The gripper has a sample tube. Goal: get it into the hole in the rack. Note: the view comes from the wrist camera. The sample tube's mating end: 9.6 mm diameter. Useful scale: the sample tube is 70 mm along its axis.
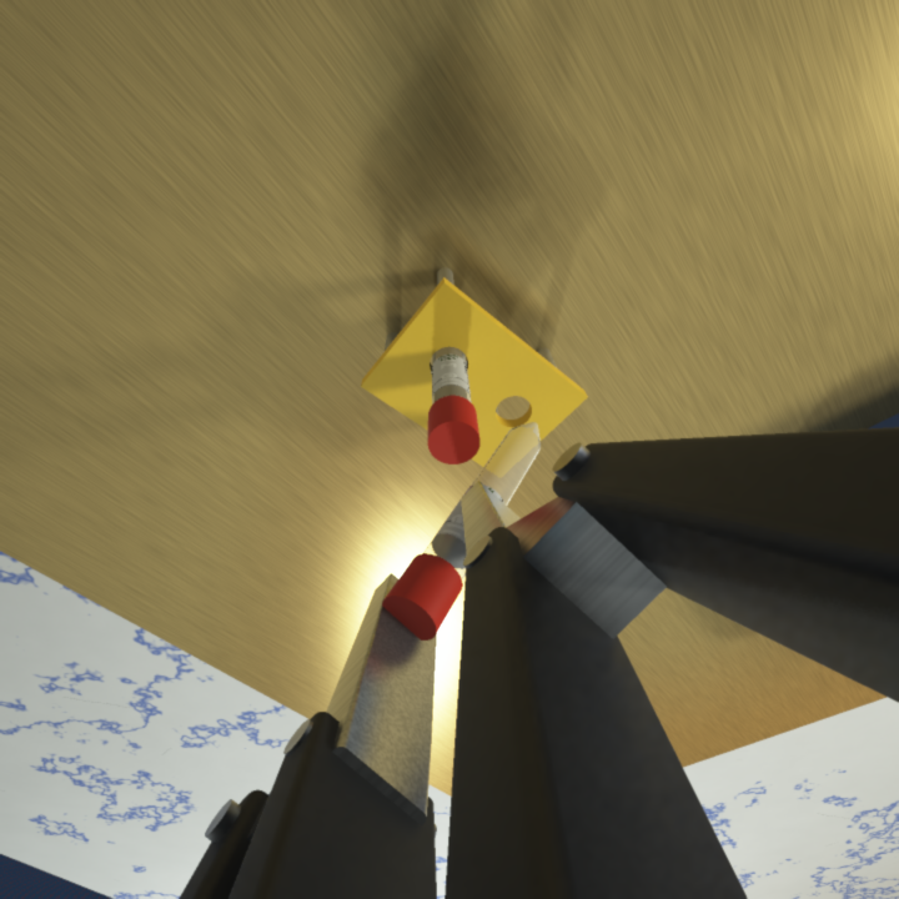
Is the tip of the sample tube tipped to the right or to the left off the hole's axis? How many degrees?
27 degrees right
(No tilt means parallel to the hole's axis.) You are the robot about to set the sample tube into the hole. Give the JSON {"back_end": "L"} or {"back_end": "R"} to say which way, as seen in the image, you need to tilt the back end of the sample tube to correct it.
{"back_end": "R"}
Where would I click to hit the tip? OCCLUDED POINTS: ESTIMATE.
[533, 425]
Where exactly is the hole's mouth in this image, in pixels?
[513, 411]
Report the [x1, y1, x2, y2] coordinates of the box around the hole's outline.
[495, 395, 531, 427]
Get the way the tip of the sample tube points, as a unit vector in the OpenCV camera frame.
[0.44, -0.54, 0.72]
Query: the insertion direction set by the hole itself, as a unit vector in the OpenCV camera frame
[-0.03, -0.57, 0.82]
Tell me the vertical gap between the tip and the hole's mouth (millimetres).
11.1
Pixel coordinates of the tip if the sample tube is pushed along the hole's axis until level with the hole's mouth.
[527, 405]
